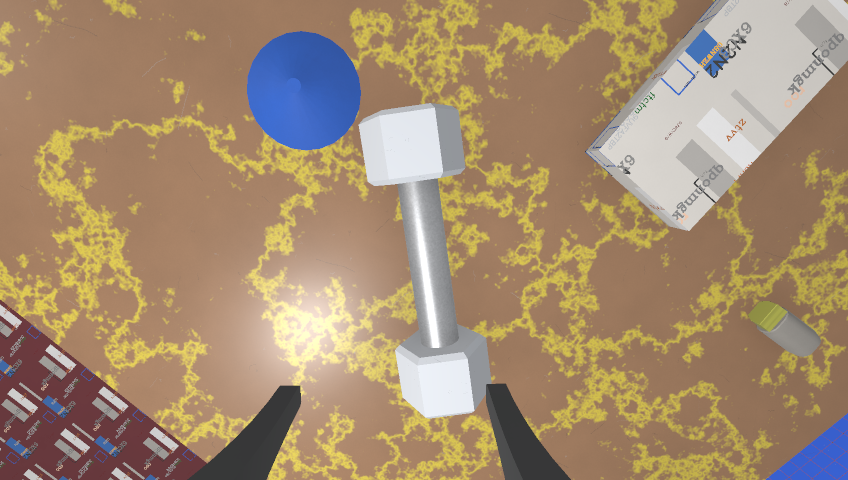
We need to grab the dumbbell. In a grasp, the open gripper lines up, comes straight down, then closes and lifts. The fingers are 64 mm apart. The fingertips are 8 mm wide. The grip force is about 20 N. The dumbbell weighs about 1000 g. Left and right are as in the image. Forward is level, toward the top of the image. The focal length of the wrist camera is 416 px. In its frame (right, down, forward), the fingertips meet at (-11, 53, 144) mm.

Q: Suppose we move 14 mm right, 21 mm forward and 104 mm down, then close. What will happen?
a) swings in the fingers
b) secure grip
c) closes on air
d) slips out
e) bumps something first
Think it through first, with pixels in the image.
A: Open fingertips: (373, 265) and (483, 265)
Their height above the table: 35 mm
Way in: clear.
The fingers overlap it by 2 mm from their tips.
They meet a corner or a slope.
That's too steep for friction to hold.
Answer: d
